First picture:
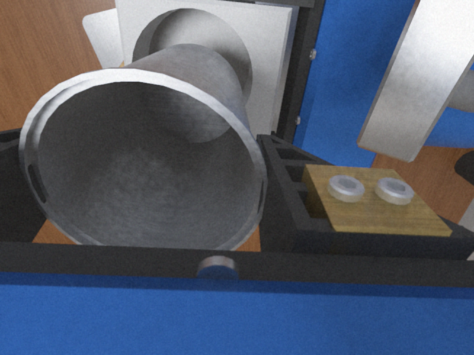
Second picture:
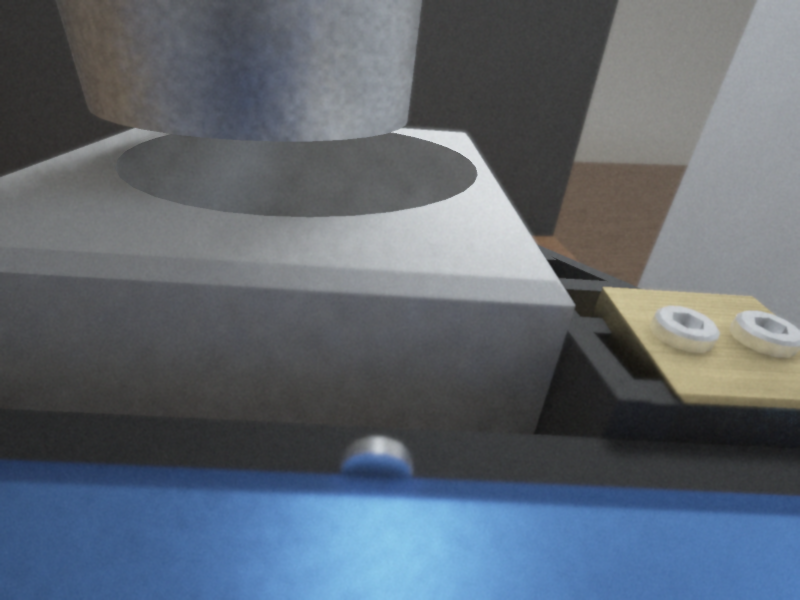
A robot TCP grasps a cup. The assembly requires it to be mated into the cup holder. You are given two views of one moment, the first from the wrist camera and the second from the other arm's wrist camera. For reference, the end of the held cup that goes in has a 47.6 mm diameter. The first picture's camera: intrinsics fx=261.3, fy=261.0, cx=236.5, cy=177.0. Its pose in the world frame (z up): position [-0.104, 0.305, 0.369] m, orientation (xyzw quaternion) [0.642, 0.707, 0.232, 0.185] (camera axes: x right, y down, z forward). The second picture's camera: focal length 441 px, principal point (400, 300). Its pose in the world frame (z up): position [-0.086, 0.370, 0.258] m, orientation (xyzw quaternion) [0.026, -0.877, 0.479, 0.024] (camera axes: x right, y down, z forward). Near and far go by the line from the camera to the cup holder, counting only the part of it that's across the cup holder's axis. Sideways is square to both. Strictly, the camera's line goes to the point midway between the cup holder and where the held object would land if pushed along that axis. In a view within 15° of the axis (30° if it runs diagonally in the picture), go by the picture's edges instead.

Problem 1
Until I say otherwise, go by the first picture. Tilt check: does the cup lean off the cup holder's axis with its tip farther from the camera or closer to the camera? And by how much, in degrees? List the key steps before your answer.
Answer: If it were straight, the cup would be seen about 19° from end-on
It's seen about 19° from end-on
Its tail end leans 19 - 19 = 0°
=> 0 degrees
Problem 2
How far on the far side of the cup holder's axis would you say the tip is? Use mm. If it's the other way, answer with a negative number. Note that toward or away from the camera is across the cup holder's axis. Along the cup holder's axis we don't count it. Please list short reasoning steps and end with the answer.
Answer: The first picture: tip at (192, 98), cup holder at (193, 78)
The second picture: tip at (261, 108), cup holder at (309, 155)
Let g be the gap along the axis, d the offset away from the first picture's camera, and s the offset to the right in the first picture
s ≈ 3.4 mm
In the first picture it looks 8.1 mm out along the axis: 0.27 g + 0.96 d - 0.04 s = 8.1
In the second picture it looks 7.2 mm out along the axis: 0.97 g + 0.13 d - 0.2 s = 7.2
Solving: g = 7.2 mm, d = 6.5 mm
=> 6.5
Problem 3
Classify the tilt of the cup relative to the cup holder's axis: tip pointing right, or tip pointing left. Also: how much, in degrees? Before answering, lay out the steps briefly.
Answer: Tip at (192, 98)
50 mm back along its center line: (171, 145)
If it were straight, that would be at (172, 147)
The difference has a component of 1.8 px left
At about 3.25 px/mm, that's 1.8 / 3.25 = 0.6 mm
Its tail end leans asin(0.6 / 50) = 1° that way, so its tip points right
=> Right, 1 degree
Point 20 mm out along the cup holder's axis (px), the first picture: (187, 90)
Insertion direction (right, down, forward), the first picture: [-0.01, -0.56, 0.83]
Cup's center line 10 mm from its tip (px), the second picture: (256, 36)
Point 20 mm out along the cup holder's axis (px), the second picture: (304, 18)
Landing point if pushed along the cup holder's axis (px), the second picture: (265, 153)
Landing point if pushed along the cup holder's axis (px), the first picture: (194, 94)
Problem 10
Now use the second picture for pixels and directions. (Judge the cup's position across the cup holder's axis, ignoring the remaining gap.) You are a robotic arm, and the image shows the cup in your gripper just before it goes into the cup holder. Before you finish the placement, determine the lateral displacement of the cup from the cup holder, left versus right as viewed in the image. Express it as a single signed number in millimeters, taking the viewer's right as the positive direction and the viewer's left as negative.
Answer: -7.3 mm
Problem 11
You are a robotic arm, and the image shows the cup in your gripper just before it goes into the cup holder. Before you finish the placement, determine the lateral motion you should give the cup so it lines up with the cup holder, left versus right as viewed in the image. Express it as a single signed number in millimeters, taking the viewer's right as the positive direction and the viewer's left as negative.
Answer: +7.3 mm
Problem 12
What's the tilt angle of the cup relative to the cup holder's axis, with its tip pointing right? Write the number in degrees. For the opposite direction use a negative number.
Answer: -1
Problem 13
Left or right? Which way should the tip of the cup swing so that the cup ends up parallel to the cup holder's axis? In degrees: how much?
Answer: Right, 1 degree
